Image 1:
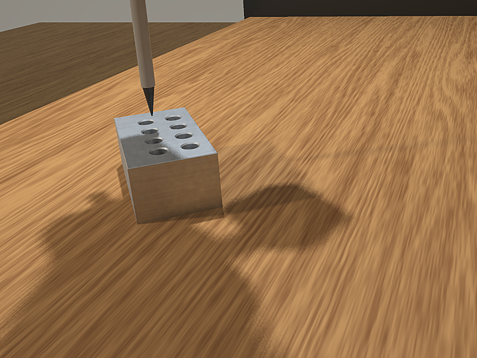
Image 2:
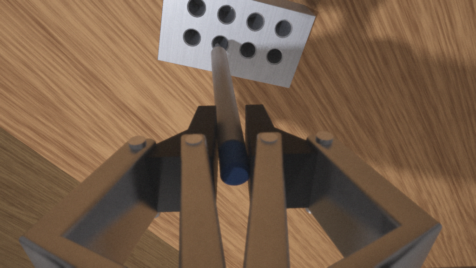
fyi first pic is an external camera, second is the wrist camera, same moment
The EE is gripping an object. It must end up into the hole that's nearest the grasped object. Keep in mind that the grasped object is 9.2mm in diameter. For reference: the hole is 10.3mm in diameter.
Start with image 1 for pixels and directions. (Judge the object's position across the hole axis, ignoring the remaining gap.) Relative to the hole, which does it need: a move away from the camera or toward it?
toward
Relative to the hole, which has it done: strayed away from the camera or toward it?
away
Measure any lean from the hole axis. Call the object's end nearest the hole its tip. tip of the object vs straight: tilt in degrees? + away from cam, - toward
+4.0°
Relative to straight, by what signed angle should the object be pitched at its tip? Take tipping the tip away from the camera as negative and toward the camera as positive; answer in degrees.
+4.0°
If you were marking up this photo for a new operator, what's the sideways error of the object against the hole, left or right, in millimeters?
Right, 2.8 mm
